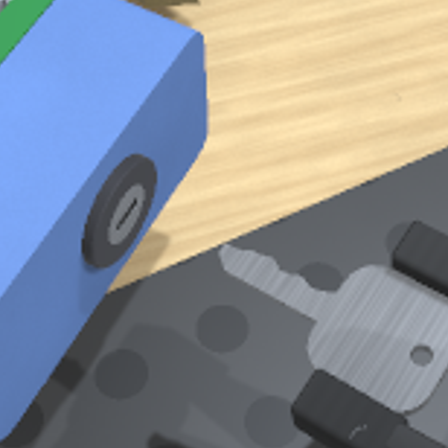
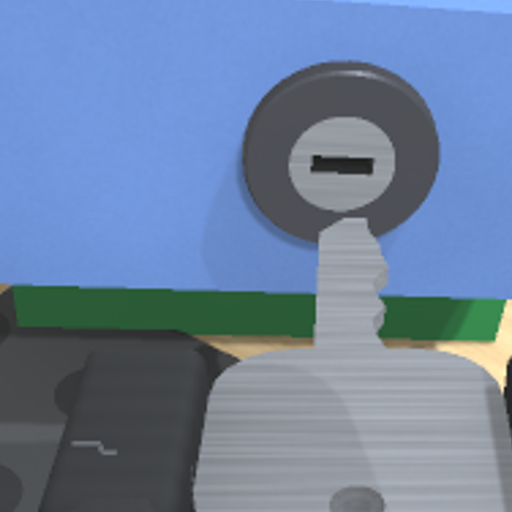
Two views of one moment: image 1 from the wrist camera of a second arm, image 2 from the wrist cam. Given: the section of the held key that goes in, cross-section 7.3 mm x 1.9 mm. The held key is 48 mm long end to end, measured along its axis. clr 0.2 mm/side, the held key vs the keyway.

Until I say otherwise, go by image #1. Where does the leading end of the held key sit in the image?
[223, 250]
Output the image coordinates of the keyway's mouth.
[126, 214]
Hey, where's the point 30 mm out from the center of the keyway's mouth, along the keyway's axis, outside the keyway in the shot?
[257, 276]
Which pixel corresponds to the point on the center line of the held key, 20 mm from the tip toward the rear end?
[311, 298]
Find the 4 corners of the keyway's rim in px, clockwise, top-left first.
[136, 197], [137, 203], [117, 232], [115, 226]
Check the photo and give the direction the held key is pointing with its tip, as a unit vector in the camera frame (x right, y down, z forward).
[-0.82, -0.43, 0.37]
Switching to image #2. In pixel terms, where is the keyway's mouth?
[342, 165]
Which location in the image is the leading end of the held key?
[355, 225]
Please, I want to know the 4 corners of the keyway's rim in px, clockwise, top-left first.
[312, 155], [374, 158], [372, 175], [310, 172]
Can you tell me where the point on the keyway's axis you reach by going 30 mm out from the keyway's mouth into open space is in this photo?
[368, 320]
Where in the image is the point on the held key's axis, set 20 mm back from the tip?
[356, 336]
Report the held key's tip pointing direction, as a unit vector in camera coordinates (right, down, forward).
[0.00, -0.65, 0.76]
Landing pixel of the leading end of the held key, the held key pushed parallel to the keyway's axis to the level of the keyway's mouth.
[336, 112]
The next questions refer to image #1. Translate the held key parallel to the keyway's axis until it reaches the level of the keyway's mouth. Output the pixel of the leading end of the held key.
[119, 201]
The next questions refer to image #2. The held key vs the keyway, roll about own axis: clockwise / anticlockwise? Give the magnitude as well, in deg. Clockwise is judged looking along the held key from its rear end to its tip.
6 degrees anticlockwise
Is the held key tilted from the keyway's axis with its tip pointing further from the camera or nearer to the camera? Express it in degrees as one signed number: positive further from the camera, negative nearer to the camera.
7
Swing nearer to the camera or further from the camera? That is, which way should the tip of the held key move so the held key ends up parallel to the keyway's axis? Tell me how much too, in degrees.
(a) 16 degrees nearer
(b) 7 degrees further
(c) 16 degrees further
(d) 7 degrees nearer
d
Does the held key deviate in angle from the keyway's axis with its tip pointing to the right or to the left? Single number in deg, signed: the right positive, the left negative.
5
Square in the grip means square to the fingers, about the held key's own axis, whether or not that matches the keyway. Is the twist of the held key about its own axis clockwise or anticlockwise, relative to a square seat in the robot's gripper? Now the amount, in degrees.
0 degrees
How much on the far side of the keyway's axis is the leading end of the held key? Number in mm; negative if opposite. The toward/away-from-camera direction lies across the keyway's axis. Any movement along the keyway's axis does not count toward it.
-7
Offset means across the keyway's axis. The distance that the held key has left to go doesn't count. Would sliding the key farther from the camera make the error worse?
No
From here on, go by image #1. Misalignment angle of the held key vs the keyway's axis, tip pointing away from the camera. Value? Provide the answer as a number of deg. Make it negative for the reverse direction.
7
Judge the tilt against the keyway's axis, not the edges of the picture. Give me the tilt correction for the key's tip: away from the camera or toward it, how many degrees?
Toward the camera, 7°
